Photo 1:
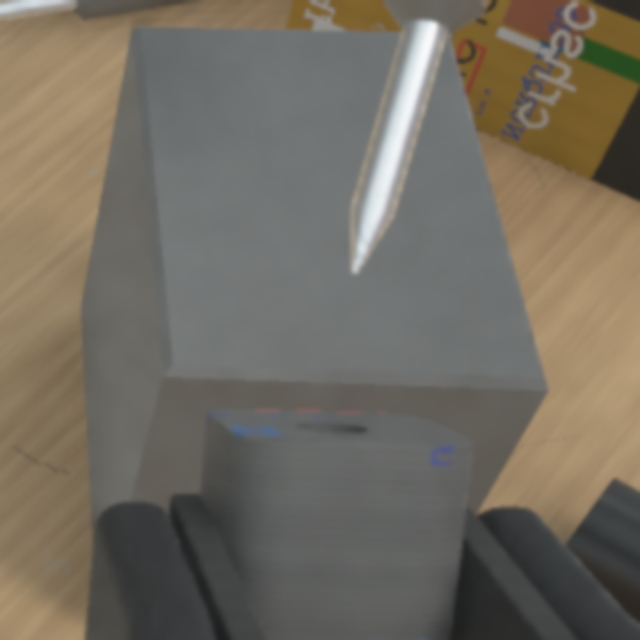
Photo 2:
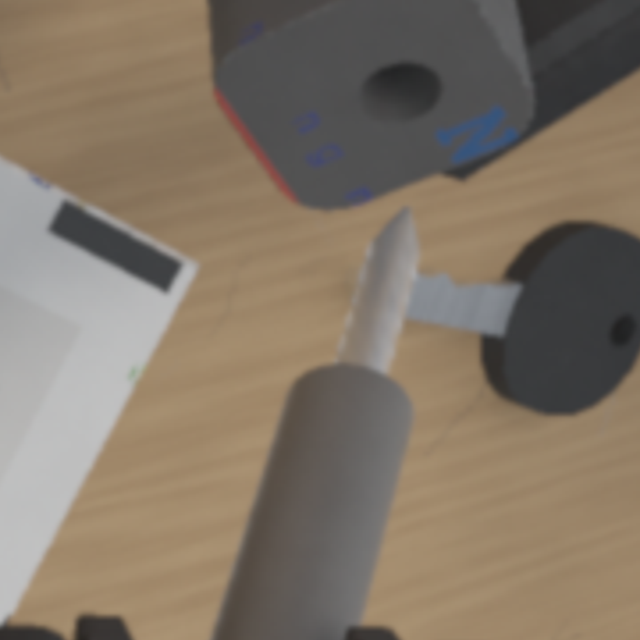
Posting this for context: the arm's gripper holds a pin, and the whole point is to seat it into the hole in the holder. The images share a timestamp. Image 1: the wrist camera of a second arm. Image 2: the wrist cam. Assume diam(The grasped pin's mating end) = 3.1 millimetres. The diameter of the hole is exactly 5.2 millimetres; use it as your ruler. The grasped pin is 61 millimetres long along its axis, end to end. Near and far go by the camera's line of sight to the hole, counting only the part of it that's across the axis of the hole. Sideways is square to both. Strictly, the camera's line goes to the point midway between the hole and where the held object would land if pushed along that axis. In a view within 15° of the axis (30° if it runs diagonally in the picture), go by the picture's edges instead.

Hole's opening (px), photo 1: [331, 427]
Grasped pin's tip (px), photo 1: [354, 273]
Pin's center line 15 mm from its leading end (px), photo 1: [412, 72]
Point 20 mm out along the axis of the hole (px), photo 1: [358, 151]
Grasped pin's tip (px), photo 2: [406, 208]
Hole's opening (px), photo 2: [399, 93]
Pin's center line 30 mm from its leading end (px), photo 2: [315, 527]
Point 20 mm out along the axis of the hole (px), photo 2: [430, 310]
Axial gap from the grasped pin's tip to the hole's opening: 11 mm
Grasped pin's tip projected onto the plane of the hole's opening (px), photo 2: [389, 89]
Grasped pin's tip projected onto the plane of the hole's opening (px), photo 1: [339, 427]

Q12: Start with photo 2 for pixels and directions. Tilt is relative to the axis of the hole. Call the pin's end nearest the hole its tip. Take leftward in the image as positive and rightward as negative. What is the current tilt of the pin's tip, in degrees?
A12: -13°

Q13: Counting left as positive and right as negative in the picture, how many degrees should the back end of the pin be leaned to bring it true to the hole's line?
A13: -13°

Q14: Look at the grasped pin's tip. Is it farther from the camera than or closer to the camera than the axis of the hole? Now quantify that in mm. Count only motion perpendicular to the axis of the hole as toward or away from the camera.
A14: 0 mm

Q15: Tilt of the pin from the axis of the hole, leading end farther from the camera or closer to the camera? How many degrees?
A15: Farther, 10°

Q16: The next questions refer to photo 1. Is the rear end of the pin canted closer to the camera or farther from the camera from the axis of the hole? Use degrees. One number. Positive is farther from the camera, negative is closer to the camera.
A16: 13

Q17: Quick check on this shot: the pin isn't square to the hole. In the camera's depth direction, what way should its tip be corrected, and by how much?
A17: Away from the camera, 13°
